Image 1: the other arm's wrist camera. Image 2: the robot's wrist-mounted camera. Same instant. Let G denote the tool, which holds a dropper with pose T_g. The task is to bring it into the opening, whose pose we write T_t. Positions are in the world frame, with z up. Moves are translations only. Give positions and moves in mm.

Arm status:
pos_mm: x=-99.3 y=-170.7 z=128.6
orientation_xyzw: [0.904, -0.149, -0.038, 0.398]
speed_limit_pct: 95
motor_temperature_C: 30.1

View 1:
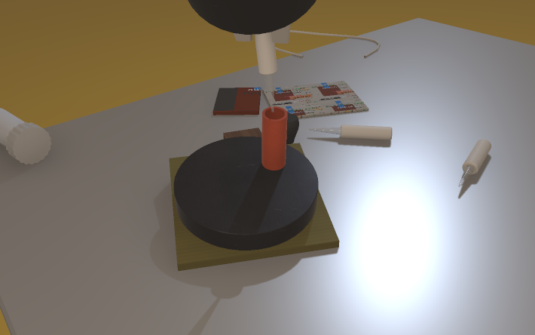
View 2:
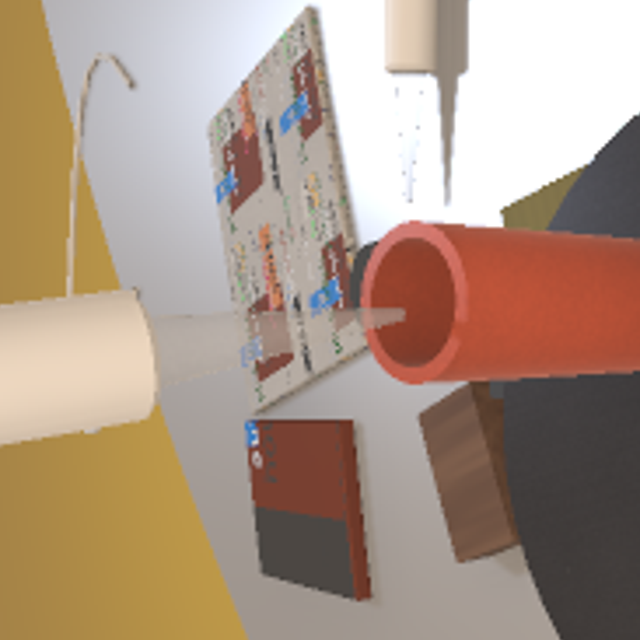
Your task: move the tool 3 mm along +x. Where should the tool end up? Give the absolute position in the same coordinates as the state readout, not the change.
x=-96.3 y=-170.7 z=128.6
